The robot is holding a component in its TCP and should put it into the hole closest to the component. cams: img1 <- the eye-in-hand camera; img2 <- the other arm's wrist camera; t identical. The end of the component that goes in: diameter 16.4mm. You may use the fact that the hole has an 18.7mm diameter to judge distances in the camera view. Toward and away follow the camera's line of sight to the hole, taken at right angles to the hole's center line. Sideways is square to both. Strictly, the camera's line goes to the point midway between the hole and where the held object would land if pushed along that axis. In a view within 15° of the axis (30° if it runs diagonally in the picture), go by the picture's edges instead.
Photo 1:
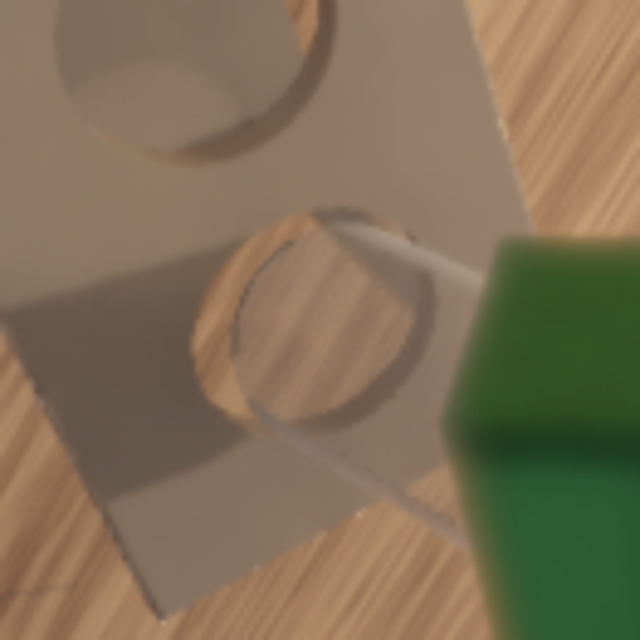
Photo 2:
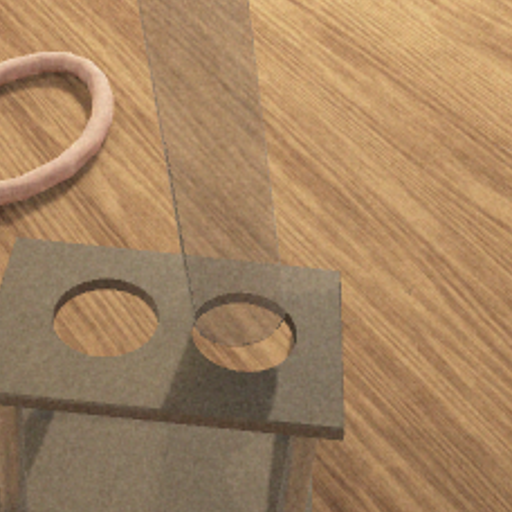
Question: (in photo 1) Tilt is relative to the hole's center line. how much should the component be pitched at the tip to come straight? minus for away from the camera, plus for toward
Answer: +9.6°

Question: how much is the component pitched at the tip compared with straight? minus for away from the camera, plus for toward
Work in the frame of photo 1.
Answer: -9.6°

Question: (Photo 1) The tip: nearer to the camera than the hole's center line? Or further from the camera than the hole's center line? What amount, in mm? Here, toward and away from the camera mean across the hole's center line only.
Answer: nearer, 0.9 mm

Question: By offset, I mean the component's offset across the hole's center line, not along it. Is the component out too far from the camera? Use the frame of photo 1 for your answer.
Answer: No

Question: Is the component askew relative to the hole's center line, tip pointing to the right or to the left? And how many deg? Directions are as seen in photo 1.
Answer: left, 9.7°

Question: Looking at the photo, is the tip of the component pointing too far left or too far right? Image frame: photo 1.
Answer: It's pointing too far left.
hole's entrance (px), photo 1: (318, 327)
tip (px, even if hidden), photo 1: (334, 334)
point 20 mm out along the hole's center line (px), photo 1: (451, 467)
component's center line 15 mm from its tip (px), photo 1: (439, 390)
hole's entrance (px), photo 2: (244, 330)
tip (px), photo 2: (240, 318)
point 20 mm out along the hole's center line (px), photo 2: (254, 246)
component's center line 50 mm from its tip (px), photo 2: (202, 61)
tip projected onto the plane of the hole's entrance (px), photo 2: (238, 329)
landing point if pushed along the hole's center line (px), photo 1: (316, 315)

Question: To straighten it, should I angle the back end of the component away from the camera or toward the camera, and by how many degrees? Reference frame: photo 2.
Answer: Toward the camera, 6.0 degrees

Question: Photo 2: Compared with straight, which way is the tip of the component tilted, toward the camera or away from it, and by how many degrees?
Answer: Toward the camera, 6.0°
